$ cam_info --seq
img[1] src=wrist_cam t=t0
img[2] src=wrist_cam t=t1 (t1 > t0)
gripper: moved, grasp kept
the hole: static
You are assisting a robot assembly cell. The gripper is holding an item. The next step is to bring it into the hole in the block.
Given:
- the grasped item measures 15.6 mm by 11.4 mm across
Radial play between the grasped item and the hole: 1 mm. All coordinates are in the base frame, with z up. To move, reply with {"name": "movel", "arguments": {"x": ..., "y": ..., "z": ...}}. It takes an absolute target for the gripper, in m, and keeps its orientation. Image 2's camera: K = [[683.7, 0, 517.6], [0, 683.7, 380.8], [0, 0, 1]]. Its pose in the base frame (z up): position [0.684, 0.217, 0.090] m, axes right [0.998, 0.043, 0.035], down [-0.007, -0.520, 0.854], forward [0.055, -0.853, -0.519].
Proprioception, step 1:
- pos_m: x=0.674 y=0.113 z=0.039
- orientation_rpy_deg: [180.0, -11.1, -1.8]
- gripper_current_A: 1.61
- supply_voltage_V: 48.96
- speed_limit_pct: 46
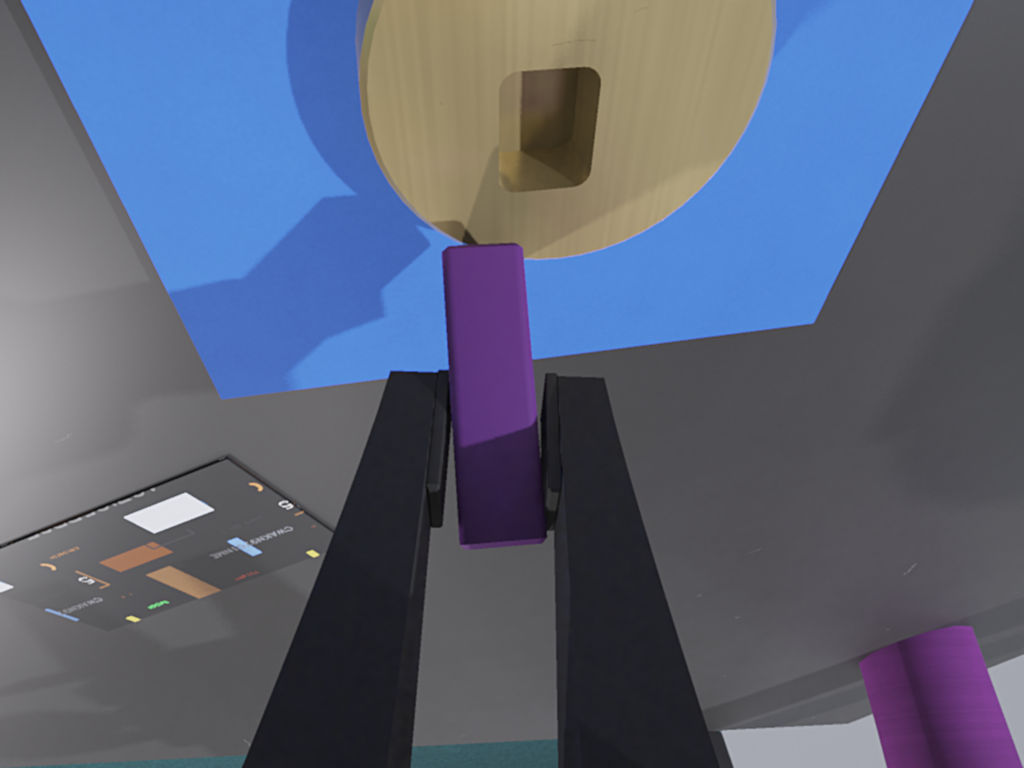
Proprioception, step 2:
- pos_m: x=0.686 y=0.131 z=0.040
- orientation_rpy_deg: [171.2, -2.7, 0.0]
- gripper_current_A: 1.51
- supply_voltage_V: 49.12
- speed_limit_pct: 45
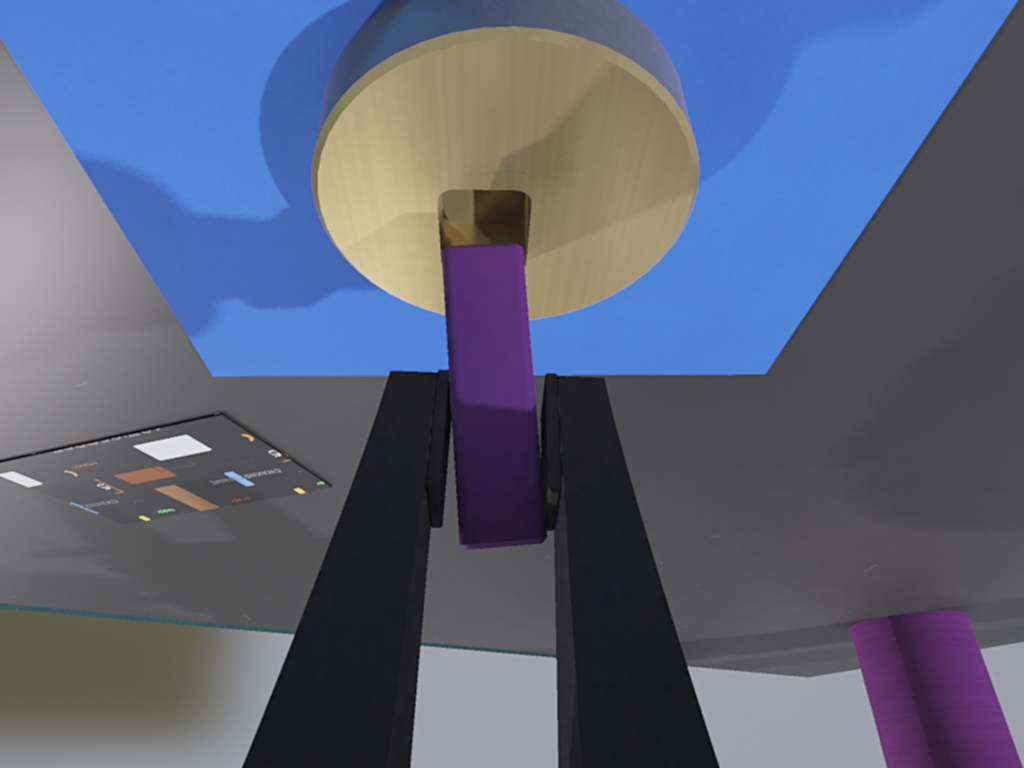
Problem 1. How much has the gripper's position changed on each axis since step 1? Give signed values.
x=0.012 y=0.018 z=0.001
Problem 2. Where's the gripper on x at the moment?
0.686 m
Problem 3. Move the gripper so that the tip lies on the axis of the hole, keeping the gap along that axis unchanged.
{"name": "movel", "arguments": {"x": 0.686, "y": 0.132, "z": 0.040}}
